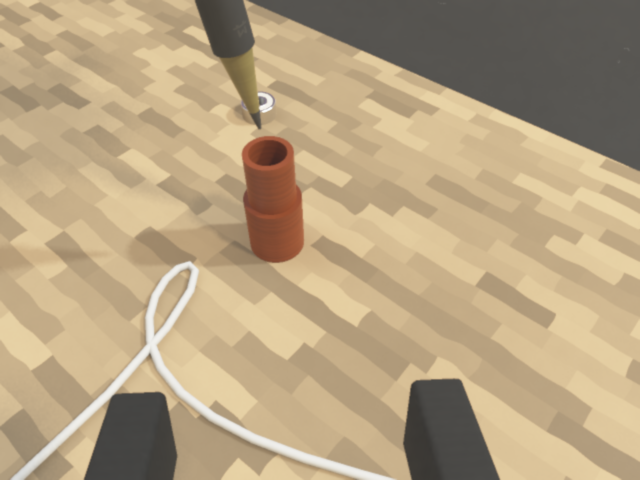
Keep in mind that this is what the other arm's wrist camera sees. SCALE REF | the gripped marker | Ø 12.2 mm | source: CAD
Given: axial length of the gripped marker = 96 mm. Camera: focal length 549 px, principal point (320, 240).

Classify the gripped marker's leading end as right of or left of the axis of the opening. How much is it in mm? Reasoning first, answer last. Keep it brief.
Leading end at (259, 128), opening at (267, 152)
Gap along the axis ≈ 12.0 mm
Pushed straight in, it lands at (263, 157)
Its miss has a component of 5.0 px left
Scale that way ≈ 3.0 px/mm
Offset = 5.0 / 3.0 = 1.7 mm
Answer: Left, 1.7 mm
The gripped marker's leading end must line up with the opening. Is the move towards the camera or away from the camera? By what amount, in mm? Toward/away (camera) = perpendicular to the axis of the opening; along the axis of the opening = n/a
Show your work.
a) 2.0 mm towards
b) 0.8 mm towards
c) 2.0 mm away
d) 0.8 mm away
Leading end at (259, 128), opening at (267, 152)
Gap along the axis ≈ 12.0 mm
Pushed straight in, it lands at (263, 157)
Its miss has a component of 4.0 px towards the camera
Scale that way ≈ 1.98 px/mm
Offset = 4.0 / 1.98 = 2.0 mm
Answer: c
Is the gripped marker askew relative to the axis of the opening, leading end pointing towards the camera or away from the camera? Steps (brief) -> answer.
If it were straight, the gripped marker would be seen about 52° from end-on
It's seen about 55° from end-on
Its top leans 55 - 52 = 3° away from the camera, so its leading end points towards the camera
Answer: Towards
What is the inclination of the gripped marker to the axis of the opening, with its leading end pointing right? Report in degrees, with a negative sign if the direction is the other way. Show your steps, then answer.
Leading end at (259, 128)
30 mm back along its center line: (232, 41)
If it were straight, that would be at (249, 41)
The difference has a component of 17.3 px left
At about 3.65 px/mm, that's 17.3 / 3.65 = 4.7 mm
Its top leans asin(4.7 / 30) = 9° that way, so its leading end points right
Answer: 9
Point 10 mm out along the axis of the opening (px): (265, 128)
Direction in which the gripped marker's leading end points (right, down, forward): [0.17, 0.64, 0.75]
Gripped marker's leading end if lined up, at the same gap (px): (264, 123)
